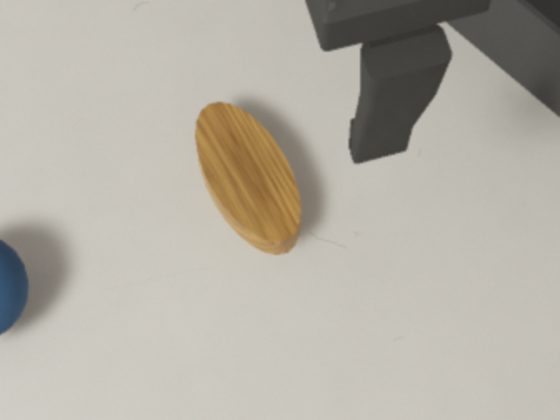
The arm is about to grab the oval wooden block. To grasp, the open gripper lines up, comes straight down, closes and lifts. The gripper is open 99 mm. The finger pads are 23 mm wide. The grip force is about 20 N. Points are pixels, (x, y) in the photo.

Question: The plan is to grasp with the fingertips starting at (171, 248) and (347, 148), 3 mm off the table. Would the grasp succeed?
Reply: Yes.
